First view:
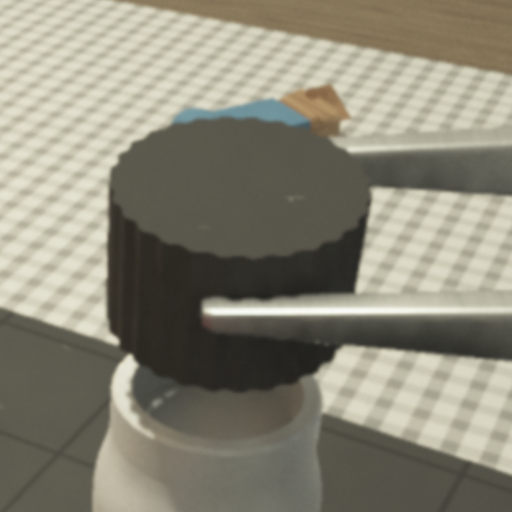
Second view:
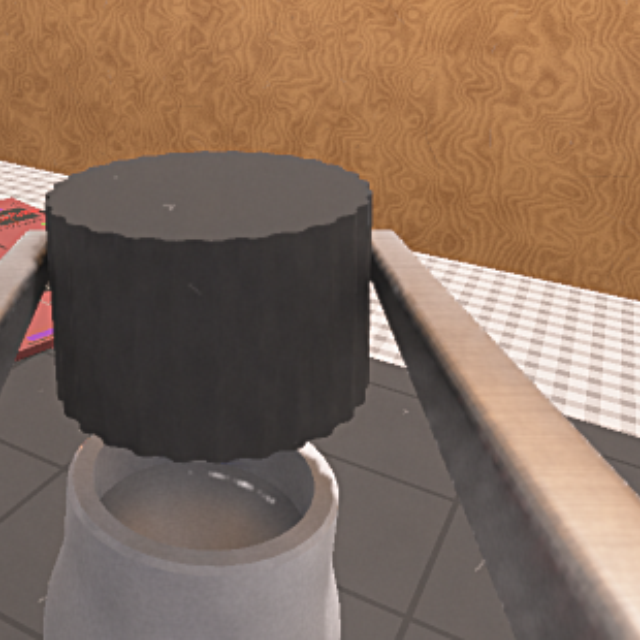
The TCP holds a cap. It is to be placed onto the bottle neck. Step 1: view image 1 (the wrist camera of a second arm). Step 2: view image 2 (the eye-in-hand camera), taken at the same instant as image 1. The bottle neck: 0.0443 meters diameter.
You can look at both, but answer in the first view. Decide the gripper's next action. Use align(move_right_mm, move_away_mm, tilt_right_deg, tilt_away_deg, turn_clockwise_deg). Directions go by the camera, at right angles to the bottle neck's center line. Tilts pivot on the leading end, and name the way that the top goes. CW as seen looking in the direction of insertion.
align(-0.1, -0.2, 0, 6, 0)
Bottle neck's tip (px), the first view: (217, 387)
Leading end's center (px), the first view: (226, 313)
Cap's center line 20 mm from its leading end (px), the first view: (234, 230)
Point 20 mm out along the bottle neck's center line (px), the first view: (226, 306)
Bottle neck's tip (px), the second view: (203, 472)
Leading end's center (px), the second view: (212, 373)
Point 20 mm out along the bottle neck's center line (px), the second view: (212, 362)
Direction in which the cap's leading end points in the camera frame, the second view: [0.02, 0.98, 0.22]
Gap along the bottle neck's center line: 18 mm
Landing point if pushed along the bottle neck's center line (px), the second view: (204, 473)
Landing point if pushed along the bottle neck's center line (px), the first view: (218, 387)
